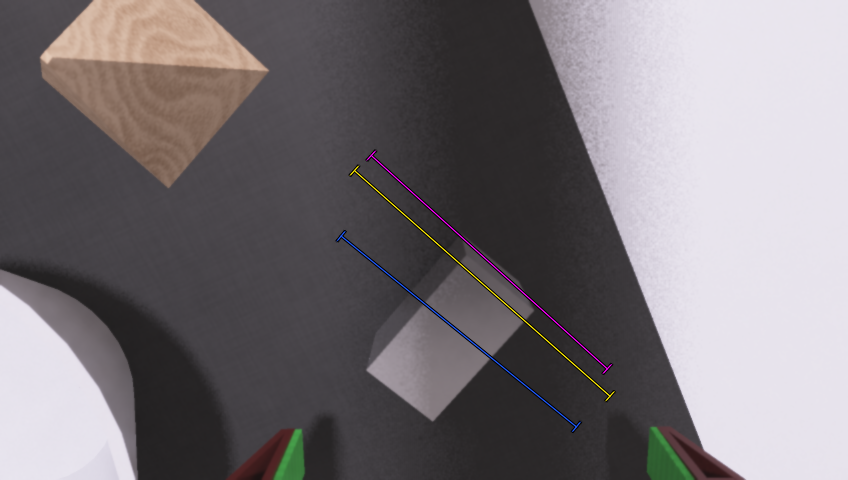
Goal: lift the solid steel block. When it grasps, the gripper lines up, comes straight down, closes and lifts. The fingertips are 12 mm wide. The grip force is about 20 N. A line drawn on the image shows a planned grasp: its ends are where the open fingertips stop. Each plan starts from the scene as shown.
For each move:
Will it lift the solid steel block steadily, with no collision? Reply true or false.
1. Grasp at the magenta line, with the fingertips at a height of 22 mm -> true
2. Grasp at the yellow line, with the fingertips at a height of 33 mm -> false
